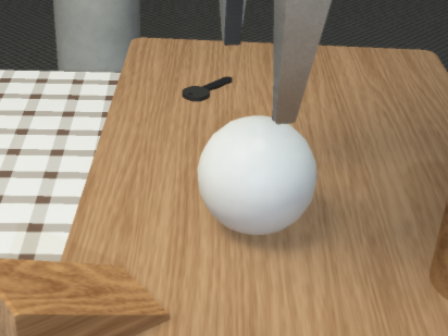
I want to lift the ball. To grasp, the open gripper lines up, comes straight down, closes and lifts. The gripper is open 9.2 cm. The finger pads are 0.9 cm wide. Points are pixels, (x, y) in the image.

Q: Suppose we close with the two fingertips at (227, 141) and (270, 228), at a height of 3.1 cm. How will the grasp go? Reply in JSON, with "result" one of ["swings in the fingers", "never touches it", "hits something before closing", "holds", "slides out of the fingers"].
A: {"result": "holds"}
